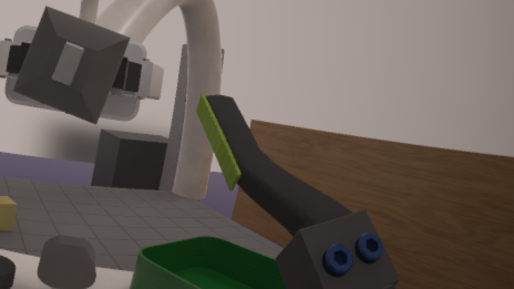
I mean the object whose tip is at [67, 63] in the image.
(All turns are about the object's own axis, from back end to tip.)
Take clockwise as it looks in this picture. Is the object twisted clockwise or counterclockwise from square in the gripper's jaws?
clockwise
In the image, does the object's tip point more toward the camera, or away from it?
toward
